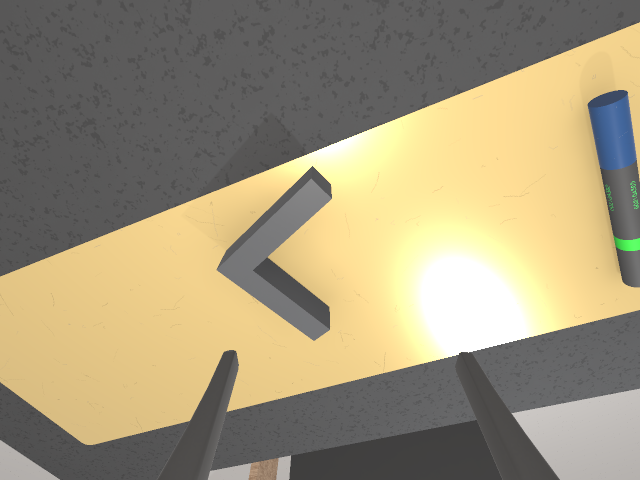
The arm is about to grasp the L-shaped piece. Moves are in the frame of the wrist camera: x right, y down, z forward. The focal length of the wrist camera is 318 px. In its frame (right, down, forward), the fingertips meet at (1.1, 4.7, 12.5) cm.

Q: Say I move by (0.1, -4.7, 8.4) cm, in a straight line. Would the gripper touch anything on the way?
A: Yes.

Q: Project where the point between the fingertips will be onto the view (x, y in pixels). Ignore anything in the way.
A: (337, 239)

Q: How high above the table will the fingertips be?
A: 1.3 cm
